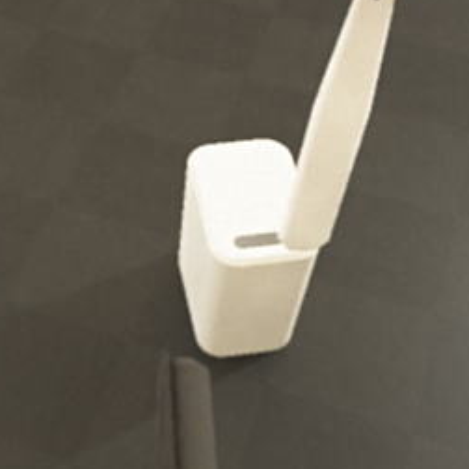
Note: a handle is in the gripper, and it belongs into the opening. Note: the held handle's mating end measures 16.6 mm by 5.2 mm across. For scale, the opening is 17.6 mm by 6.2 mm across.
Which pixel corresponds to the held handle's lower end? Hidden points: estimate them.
(300, 248)
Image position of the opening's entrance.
(258, 240)
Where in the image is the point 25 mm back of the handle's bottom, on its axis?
(321, 178)
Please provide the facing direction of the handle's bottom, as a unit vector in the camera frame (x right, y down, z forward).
[-0.12, 0.81, 0.58]
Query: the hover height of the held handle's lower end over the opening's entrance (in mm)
9
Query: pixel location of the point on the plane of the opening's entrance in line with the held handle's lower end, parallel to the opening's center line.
(295, 265)
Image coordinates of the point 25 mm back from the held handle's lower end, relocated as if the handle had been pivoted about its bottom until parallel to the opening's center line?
(315, 195)
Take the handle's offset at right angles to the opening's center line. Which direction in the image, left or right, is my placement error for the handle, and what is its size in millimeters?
Right, 14 mm
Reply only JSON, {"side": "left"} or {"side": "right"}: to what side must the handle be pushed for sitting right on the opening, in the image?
{"side": "left"}
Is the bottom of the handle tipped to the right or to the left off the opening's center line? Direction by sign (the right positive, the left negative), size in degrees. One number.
-1.2
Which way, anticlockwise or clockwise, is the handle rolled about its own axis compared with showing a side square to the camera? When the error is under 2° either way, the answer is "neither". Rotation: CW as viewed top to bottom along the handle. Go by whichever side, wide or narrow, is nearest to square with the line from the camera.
Anticlockwise
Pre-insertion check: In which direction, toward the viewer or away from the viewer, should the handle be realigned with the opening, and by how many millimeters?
Away from the viewer, 7 mm
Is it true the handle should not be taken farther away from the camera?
No
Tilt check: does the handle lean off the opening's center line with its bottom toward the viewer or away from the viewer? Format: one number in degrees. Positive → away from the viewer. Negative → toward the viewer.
-21.1
